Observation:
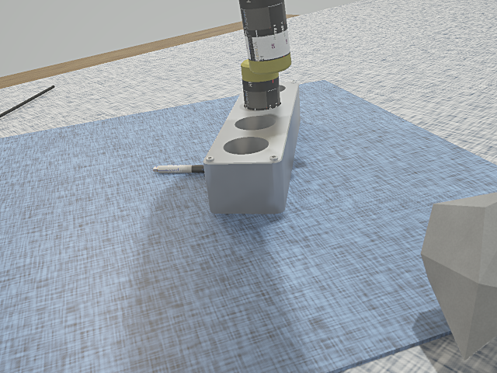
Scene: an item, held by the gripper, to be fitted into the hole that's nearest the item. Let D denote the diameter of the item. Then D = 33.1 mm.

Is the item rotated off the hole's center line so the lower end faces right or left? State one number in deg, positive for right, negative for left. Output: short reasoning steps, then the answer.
Lower end at [271, 68]
50 mm back along its center line: [261, 2]
If it were straight, that would be at [266, 1]
The difference has a component of 4.8 px left
At about 1.36 px/mm, that's 4.8 / 1.36 = 3.5 mm
Its upper end leans asin(3.5 / 50) = 4° that way, so its lower end points right
Final answer: 4
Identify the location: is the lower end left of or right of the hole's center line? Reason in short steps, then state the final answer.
Lower end at [271, 68], hole at [255, 122]
Gap along the axis ≈ 44.7 mm
Pushed straight in, it lands at [274, 122]
Its miss has a component of 19.5 px right
Scale that way ≈ 1.21 px/mm
Offset = 19.5 / 1.21 = 16.1 mm
Final answer: right
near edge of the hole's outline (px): [255, 129]
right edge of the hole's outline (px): [275, 121]
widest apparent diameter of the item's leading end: 37 px
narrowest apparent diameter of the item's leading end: 10 px
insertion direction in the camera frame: [0.09, 0.89, 0.45]
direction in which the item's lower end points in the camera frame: [0.16, 0.87, 0.48]
